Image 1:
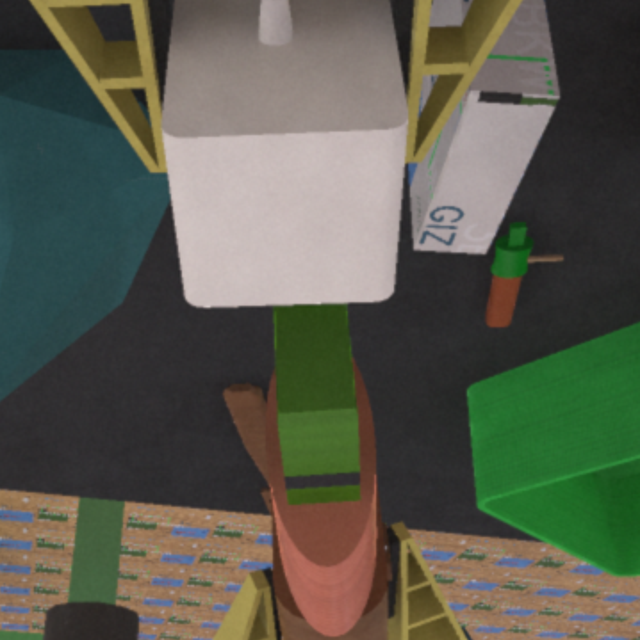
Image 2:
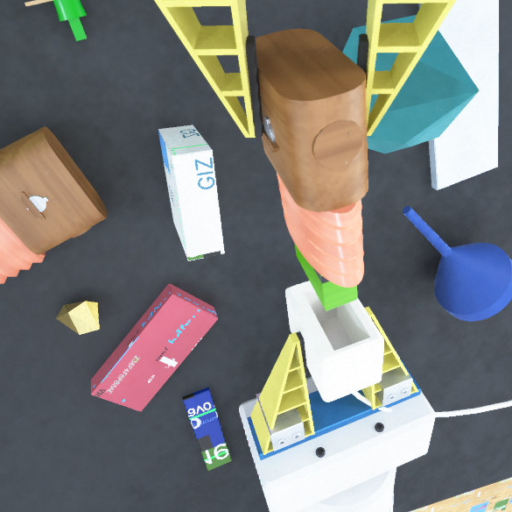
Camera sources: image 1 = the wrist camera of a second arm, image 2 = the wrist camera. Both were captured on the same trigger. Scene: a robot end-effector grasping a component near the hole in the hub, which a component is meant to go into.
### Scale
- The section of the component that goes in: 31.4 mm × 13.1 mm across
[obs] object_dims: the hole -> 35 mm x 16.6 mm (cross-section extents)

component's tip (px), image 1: (312, 343)
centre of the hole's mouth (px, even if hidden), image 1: (281, 216)
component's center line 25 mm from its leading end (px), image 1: (319, 433)
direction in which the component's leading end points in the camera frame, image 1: [-0.11, -0.65, -0.76]
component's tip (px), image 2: (325, 278)
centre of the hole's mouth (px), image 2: (335, 313)
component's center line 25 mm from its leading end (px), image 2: (320, 232)
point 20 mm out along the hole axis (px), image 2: (334, 282)
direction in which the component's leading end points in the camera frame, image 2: [0.11, 0.73, 0.67]
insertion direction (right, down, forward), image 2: [0.06, 0.75, 0.66]
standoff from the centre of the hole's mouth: 2.6 cm
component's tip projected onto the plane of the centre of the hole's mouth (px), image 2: (327, 320)
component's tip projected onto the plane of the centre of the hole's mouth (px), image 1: (312, 225)
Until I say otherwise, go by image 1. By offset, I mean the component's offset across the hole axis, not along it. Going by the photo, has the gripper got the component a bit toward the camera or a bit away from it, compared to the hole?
A bit toward the camera, 2 mm.
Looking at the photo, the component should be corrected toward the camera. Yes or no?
No
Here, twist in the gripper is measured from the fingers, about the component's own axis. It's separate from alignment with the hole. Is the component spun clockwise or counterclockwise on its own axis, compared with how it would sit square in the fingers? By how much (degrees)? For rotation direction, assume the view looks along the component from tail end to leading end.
21° counterclockwise
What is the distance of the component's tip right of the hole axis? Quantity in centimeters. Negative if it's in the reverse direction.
0.5
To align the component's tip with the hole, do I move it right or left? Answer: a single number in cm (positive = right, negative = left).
-0.5
